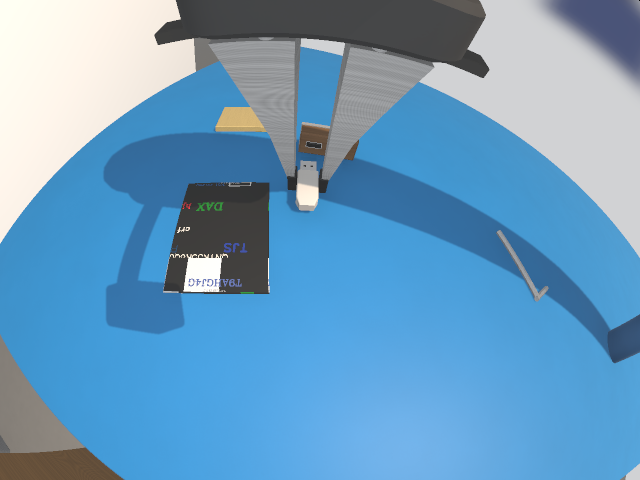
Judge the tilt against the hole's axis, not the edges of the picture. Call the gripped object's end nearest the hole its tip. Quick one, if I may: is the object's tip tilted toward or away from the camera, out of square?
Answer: Toward
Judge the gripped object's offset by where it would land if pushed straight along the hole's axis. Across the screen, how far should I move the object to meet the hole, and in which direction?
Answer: 3 mm to the right
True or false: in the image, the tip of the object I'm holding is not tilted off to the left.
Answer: False
